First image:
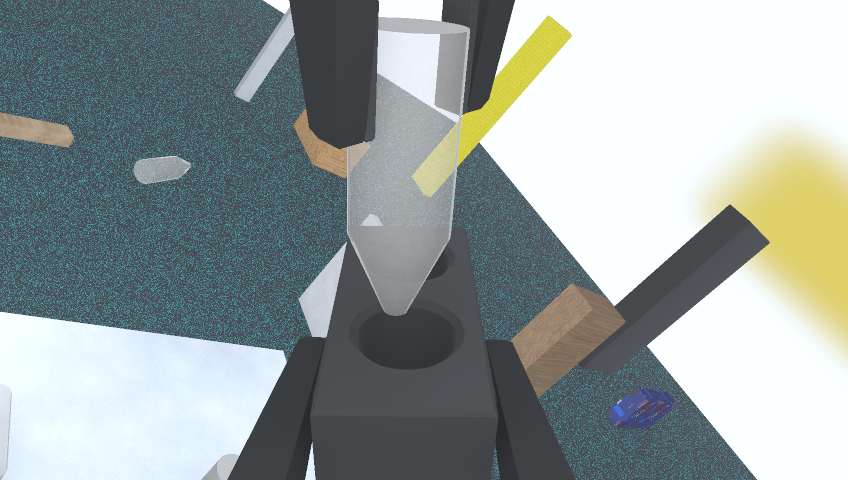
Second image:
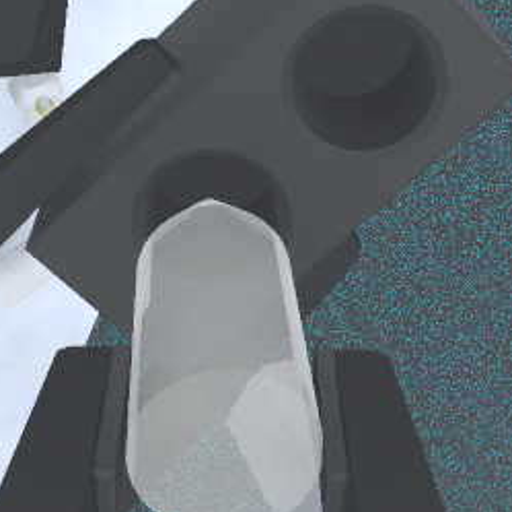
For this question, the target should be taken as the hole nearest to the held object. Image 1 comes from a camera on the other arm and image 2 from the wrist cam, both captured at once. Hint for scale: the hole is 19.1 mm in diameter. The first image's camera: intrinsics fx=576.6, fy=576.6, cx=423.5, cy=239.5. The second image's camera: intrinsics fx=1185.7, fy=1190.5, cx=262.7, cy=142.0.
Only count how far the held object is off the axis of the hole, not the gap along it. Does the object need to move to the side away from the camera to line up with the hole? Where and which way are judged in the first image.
No
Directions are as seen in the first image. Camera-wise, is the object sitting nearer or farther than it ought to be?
farther
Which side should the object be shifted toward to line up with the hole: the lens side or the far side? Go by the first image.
the lens side
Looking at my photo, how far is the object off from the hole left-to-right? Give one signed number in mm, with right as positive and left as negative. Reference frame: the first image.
-2.3 mm
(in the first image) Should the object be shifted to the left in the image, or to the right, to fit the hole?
It should be shifted to the right.
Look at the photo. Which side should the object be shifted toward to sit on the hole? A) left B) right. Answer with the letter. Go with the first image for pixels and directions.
B
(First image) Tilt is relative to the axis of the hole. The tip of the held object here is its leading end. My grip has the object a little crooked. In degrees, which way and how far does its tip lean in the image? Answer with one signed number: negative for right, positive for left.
1.9°
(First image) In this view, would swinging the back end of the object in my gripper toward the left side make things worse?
No
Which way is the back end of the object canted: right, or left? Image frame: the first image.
It's canted right.
